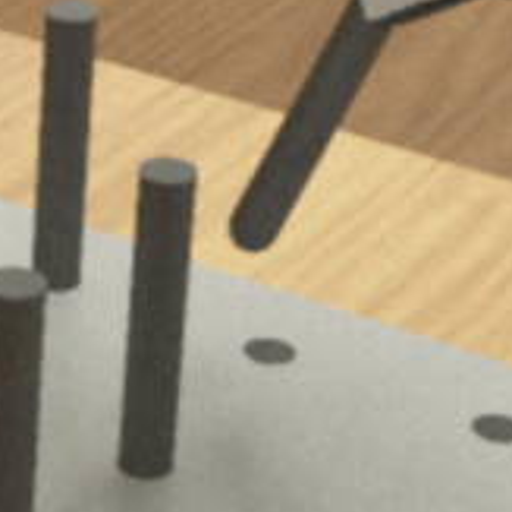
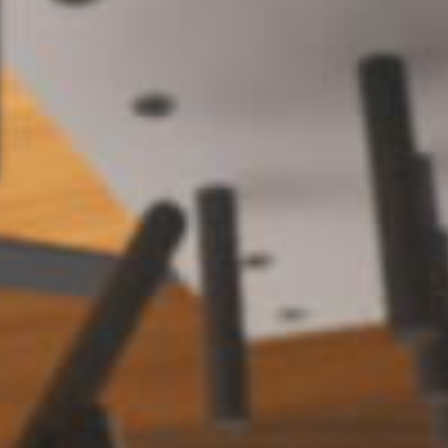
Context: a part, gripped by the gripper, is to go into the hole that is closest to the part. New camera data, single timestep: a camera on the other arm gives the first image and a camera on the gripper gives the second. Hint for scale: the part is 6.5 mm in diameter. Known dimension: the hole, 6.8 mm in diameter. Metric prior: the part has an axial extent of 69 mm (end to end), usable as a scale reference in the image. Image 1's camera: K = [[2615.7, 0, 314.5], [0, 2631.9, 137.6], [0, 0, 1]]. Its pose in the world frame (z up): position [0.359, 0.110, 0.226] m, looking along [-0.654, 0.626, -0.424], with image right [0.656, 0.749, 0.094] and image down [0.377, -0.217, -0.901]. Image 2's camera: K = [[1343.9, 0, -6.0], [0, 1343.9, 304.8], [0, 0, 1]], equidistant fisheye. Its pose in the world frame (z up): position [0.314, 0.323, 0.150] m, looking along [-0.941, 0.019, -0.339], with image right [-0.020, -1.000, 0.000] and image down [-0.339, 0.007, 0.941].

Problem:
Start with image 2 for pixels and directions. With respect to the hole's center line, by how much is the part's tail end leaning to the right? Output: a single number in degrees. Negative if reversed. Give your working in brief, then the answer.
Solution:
Tip at [174, 205]
30 mm back along its center line: [73, 388]
If it were straight, that would be at [185, 419]
The difference has a component of 109.5 px to the left
At about 7.82 px/mm, that's 109.5 / 7.82 = 14.0 mm
Its tail end leans asin(14.0 / 30) = 28° that way, so its tip points to the right
=> -28

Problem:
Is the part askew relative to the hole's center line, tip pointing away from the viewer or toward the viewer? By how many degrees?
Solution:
Away, 8 degrees

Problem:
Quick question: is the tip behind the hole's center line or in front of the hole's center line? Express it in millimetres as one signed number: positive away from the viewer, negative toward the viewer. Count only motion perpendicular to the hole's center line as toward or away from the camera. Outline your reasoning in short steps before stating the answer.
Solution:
Image 2: tip at [174, 205], hole at [156, 106]
Image 1: tip at [241, 249], hole at [269, 351]
Let g be the gap along the axis, d the offset away from image 2's camera, and s the offset to the right in image 2
s ≈ 1.8 mm
In image 2 it looks 13.5 mm out along the axis: 0.88 g + 0.47 d = 13.5
In image 1 it looks -4.7 mm across the axis (right is positive): -0.77 d - 0.64 s = -4.7
Solving: g = 12.9 mm, d = 4.6 mm
=> 4.6

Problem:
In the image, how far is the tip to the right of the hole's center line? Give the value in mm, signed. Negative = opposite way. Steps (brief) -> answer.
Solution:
Tip at [174, 205], hole at [156, 106]
Gap along the axis ≈ 12.8 mm
Pushed straight in, it lands at [169, 121]
Its miss has a component of 12.7 px to the right
Scale that way ≈ 7.23 px/mm
Offset = 12.7 / 7.23 = 1.8 mm
=> 1.8
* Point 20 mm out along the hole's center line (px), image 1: [283, 207]
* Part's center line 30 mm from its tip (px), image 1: [359, 35]
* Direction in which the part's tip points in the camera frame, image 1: [-0.48, 0.87, 0.12]
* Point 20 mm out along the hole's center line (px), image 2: [163, 241]
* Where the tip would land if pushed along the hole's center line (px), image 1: [232, 341]

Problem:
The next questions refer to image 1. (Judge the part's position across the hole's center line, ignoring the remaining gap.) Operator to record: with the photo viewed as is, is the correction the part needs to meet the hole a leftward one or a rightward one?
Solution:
Rightward
